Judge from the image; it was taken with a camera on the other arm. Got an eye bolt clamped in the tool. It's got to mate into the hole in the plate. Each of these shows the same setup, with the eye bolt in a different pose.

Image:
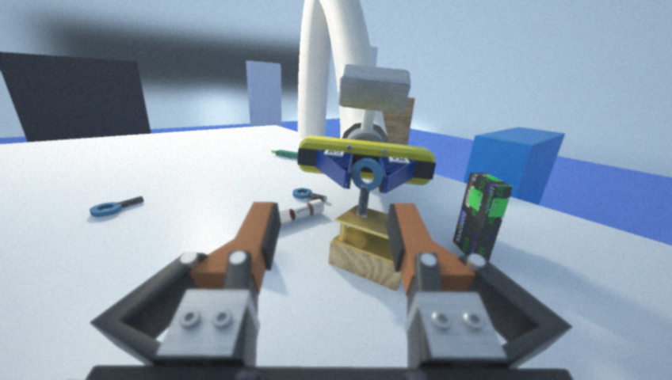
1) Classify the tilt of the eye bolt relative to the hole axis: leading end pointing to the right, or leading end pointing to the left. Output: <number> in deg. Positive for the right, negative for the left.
0.1

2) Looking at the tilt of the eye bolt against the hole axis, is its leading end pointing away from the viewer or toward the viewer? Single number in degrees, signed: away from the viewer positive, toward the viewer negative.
0.0

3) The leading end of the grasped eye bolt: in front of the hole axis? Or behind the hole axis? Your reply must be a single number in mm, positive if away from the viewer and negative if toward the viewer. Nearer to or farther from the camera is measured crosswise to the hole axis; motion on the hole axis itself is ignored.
0

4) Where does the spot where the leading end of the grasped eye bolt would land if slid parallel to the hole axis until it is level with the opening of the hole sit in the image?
(361, 214)

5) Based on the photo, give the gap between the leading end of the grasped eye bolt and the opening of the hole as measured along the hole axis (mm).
0 mm

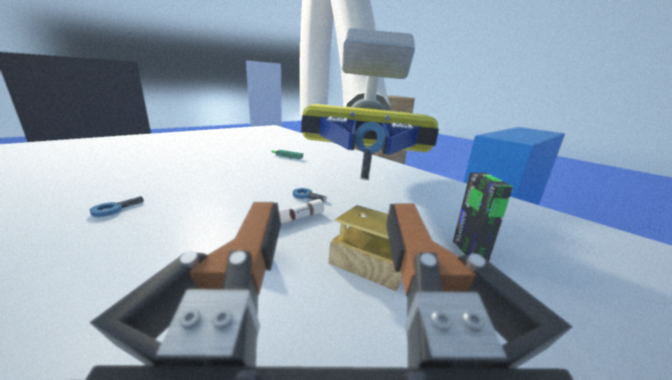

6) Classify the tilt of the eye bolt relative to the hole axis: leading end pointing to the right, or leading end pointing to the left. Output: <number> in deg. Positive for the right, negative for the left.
-0.2

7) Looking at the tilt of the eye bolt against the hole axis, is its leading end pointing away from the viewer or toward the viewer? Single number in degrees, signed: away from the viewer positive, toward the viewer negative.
-19.8

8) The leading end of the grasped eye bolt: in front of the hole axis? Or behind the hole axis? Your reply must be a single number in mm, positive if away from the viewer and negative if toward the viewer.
3

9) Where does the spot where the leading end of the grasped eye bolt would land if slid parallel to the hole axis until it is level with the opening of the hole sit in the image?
(360, 213)

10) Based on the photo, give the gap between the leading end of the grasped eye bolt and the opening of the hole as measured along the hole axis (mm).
28 mm

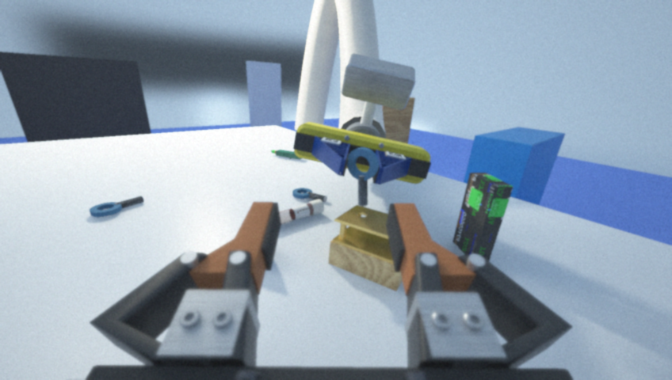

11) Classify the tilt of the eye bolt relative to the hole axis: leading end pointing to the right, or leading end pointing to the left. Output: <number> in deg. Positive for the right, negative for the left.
7.3

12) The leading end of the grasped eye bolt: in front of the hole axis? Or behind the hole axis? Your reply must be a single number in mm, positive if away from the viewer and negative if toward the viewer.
1

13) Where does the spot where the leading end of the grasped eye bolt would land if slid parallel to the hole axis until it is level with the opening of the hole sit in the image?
(361, 213)

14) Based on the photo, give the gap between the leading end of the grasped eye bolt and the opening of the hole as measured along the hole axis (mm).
8 mm

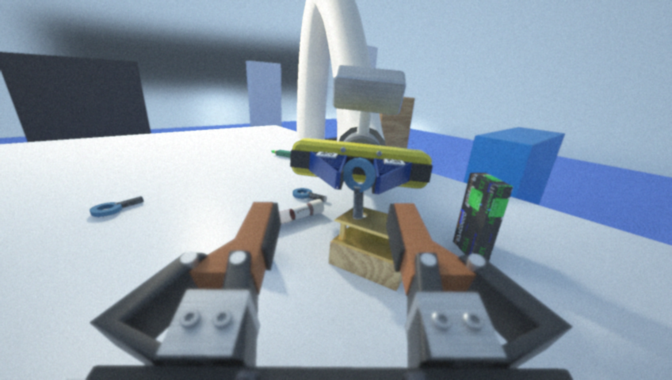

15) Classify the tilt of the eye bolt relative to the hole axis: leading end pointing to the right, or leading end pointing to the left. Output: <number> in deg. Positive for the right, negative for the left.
5.8

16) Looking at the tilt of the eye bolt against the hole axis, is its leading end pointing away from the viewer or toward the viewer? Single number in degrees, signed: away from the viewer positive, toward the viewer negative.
-3.4

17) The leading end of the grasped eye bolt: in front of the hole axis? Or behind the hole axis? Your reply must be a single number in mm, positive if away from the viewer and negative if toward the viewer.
-11

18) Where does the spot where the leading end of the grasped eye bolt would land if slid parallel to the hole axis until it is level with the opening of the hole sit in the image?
(357, 219)

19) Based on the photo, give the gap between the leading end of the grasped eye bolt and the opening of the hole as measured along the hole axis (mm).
2 mm

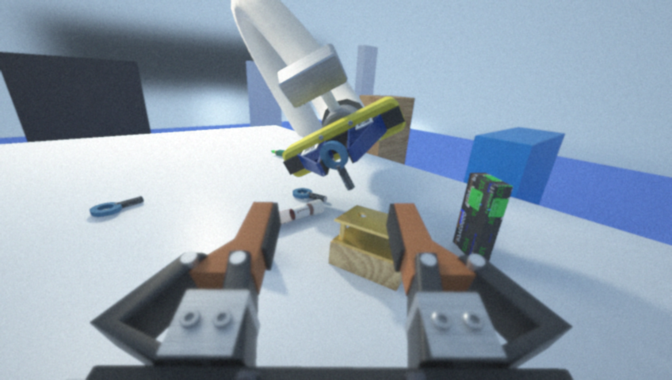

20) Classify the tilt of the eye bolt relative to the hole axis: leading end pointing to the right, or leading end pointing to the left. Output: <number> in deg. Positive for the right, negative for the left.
31.2

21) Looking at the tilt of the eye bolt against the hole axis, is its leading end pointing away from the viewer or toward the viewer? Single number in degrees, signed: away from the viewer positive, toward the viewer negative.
7.6

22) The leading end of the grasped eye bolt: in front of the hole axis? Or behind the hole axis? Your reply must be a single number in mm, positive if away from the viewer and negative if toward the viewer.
24

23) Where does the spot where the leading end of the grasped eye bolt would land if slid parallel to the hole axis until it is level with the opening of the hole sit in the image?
(349, 202)

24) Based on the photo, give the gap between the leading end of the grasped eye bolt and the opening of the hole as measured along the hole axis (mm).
13 mm

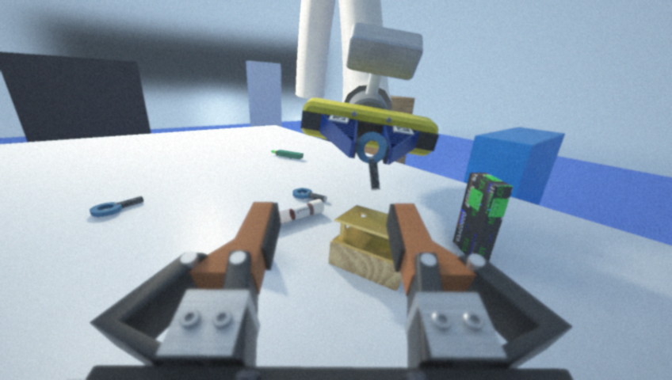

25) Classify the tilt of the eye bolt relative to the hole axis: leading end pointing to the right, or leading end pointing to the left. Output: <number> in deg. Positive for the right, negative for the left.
13.5

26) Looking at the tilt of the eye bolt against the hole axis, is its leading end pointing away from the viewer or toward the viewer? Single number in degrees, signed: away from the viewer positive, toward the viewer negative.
-22.7

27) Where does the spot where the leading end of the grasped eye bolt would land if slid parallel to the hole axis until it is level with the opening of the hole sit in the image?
(372, 215)

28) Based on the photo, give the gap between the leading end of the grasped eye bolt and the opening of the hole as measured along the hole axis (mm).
22 mm

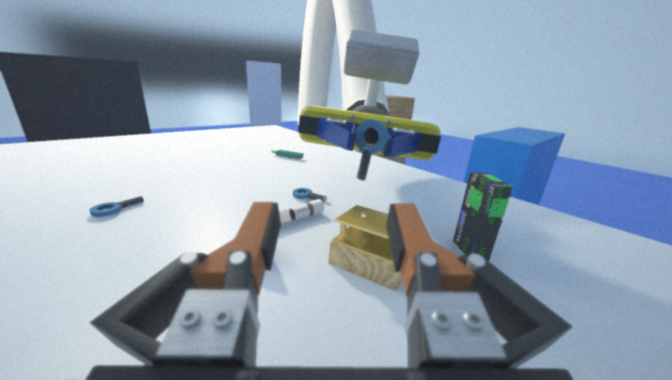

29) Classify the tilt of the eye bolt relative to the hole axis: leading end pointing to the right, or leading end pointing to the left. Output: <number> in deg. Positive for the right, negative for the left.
-6.5

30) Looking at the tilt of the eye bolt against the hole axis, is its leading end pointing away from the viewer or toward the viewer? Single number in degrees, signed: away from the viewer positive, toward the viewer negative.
0.4

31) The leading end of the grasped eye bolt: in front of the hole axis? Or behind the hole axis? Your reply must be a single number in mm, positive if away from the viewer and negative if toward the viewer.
0

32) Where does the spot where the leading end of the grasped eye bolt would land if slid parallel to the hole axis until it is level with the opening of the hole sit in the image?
(356, 213)

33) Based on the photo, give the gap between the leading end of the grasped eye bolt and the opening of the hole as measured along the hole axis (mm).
29 mm

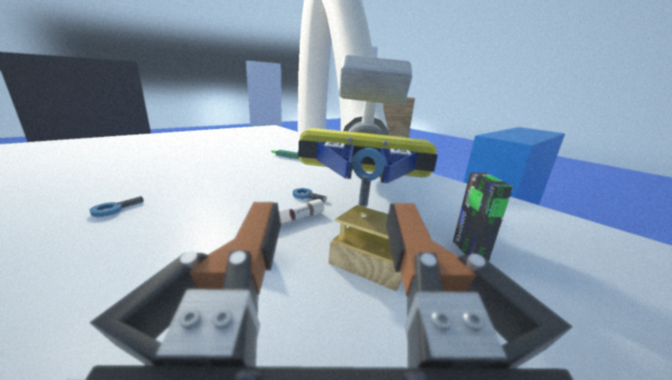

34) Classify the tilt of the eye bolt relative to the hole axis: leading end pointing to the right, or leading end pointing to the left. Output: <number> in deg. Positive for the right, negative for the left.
0.0

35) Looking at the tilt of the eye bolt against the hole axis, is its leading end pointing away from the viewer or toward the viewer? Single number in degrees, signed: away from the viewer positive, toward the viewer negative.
0.0

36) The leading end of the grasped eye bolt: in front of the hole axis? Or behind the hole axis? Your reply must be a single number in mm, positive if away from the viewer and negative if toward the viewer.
0

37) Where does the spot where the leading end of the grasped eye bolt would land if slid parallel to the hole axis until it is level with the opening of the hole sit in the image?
(361, 214)

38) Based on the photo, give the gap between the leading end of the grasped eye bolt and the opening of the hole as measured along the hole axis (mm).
8 mm
